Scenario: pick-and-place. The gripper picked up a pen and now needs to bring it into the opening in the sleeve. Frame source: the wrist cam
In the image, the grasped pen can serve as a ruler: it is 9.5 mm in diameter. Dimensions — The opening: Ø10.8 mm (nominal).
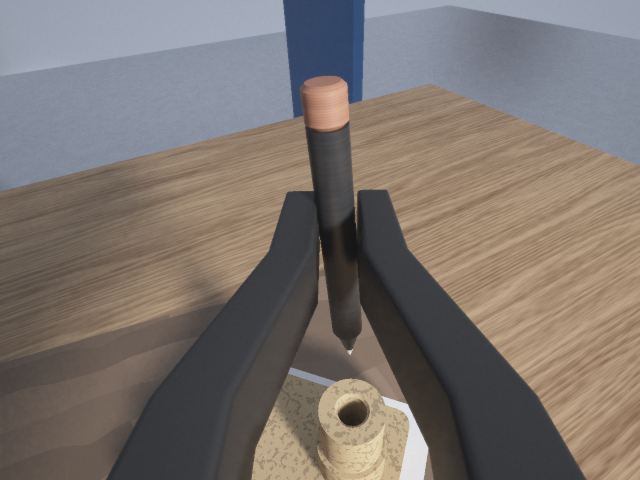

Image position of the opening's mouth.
[352, 409]
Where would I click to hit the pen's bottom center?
[349, 353]
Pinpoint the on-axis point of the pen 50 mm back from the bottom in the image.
[338, 235]
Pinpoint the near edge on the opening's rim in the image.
[351, 425]
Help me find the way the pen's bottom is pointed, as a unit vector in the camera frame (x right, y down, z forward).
[0.10, 0.78, 0.61]
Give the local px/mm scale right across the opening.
2.8
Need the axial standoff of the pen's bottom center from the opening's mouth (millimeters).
22.6 mm
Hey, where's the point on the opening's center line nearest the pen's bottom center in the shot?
[352, 376]
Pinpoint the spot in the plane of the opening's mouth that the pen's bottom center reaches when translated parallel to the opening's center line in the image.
[349, 387]
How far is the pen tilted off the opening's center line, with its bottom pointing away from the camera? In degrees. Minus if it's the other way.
-2
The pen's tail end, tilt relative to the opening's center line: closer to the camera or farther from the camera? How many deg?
farther, 2°
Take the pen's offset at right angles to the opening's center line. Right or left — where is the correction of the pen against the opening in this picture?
Right
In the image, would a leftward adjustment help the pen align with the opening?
No
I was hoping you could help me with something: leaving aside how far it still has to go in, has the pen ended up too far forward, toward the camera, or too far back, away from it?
back
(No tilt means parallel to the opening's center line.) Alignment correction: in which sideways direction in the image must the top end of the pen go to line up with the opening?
Right
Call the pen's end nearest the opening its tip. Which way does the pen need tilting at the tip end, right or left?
Left
